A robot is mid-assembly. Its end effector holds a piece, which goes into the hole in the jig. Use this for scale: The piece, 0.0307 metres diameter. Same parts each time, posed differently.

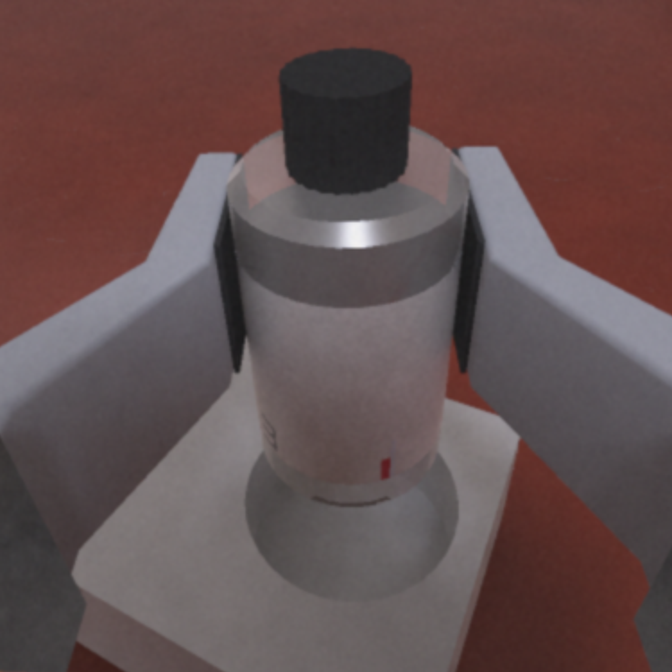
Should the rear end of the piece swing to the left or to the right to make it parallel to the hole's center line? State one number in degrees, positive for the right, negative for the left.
0

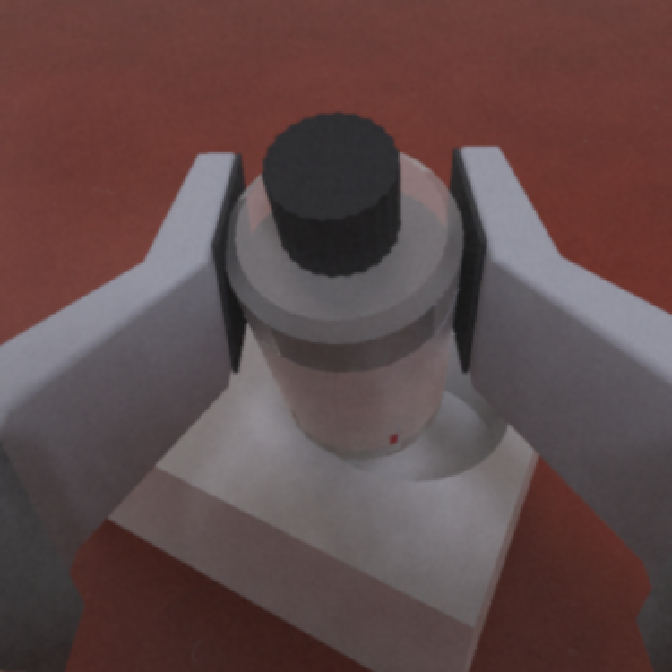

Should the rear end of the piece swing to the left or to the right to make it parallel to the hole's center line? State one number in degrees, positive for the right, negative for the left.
2

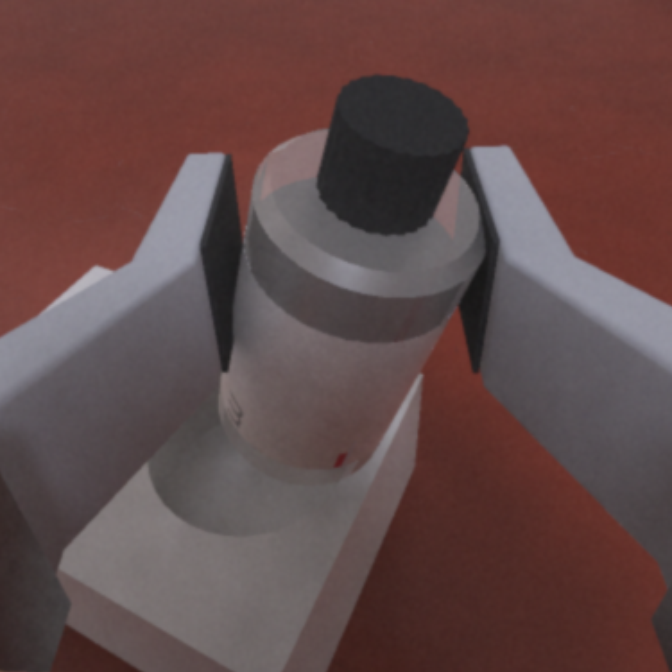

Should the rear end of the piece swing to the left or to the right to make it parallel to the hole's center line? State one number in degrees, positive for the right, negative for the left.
-12

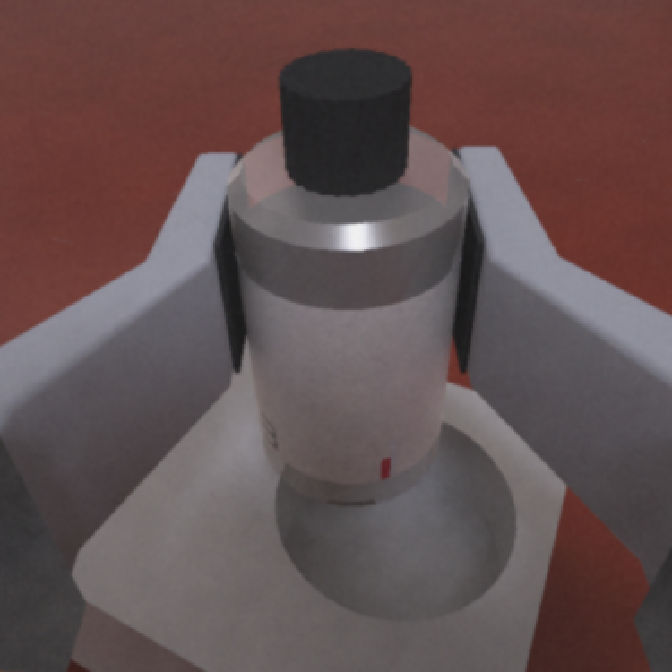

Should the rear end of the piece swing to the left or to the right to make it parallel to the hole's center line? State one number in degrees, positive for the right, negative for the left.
0

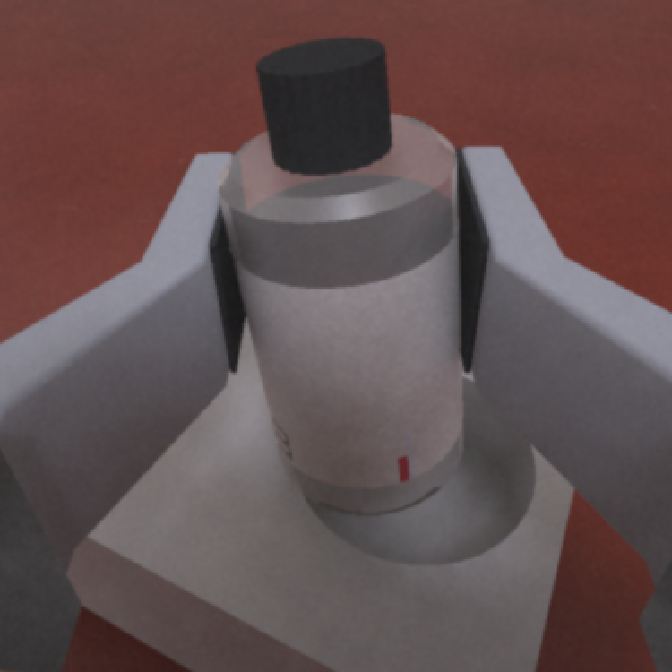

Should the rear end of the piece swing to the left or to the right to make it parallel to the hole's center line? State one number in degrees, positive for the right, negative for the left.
6
